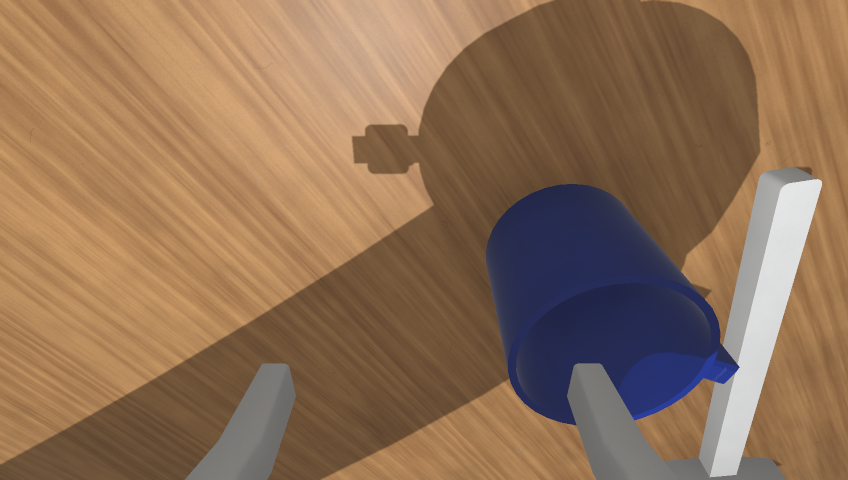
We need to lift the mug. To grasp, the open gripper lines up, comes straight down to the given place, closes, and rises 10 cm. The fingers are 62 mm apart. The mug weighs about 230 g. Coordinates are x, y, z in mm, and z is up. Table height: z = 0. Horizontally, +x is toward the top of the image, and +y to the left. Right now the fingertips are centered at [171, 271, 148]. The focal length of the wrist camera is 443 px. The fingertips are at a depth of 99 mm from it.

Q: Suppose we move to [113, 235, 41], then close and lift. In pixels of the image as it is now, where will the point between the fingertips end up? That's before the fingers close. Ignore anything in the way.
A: [501, 295]

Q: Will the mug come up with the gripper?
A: Yes

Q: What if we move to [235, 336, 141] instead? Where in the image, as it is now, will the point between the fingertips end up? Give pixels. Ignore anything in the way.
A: [41, 76]

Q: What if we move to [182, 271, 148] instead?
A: [431, 346]

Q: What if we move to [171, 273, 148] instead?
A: [421, 383]

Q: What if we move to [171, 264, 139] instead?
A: [459, 353]

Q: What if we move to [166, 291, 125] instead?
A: [357, 327]

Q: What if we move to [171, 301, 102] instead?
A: [334, 265]

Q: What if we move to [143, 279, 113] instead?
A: [406, 358]

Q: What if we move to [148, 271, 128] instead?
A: [430, 385]
